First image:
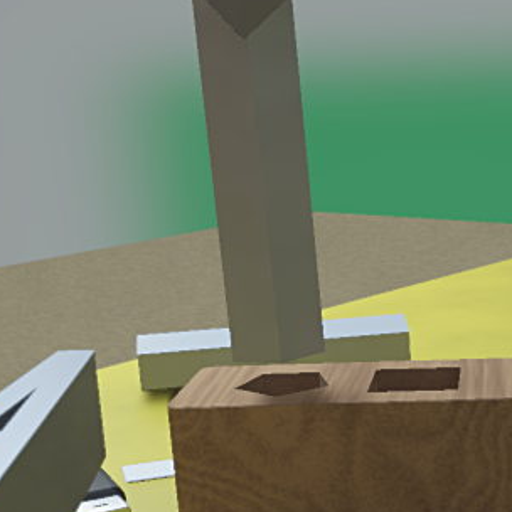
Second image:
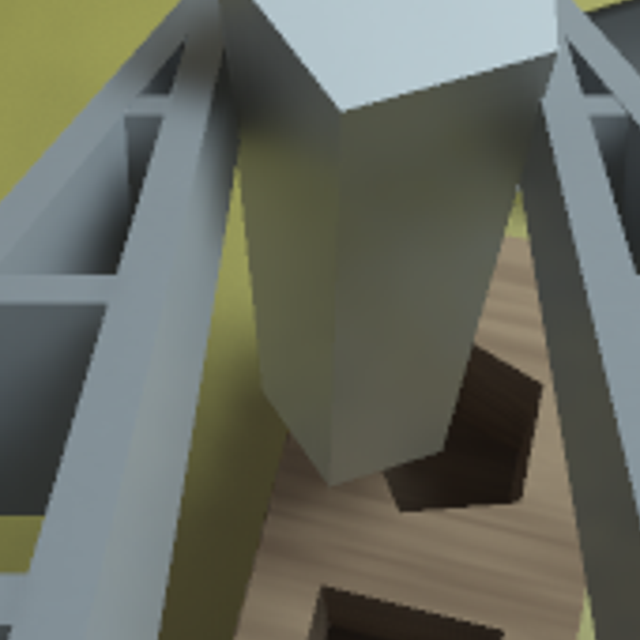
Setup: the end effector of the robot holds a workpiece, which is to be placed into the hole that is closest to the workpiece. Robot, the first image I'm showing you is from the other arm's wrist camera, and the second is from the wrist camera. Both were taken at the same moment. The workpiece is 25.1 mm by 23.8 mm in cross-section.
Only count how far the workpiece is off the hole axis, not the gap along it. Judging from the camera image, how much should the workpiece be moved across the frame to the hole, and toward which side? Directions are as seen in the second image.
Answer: 13 mm toward the right

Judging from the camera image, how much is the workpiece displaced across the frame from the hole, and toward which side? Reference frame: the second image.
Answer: 13 mm toward the left

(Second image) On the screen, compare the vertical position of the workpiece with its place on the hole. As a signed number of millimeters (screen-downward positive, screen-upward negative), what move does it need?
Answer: +1 mm

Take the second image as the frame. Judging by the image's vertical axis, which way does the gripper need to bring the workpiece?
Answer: Down

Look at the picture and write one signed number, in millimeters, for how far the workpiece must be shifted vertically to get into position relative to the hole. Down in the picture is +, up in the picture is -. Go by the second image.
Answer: +1 mm

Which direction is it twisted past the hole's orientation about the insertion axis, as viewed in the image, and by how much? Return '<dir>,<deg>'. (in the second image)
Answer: counterclockwise,13

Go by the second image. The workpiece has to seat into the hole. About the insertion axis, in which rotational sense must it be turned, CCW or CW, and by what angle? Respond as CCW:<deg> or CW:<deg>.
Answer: CW:13

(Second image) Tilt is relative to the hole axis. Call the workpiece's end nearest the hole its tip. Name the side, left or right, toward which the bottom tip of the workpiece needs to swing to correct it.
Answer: right

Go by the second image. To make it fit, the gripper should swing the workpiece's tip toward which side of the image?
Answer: Right
